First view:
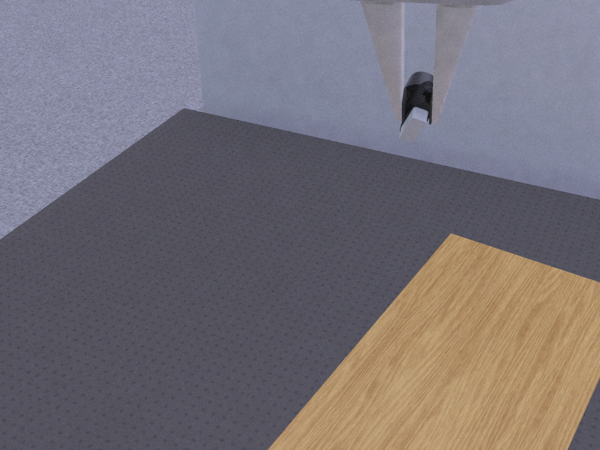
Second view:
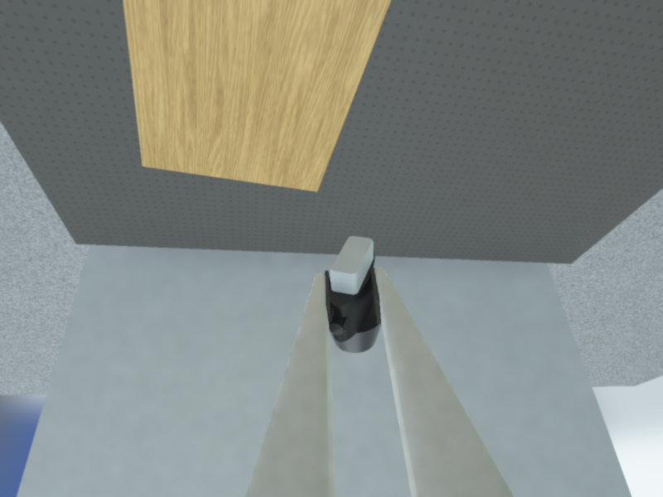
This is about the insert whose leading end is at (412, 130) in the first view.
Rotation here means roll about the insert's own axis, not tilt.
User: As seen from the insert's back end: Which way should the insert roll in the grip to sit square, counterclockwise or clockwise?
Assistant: clockwise
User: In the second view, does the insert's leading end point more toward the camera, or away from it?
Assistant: toward
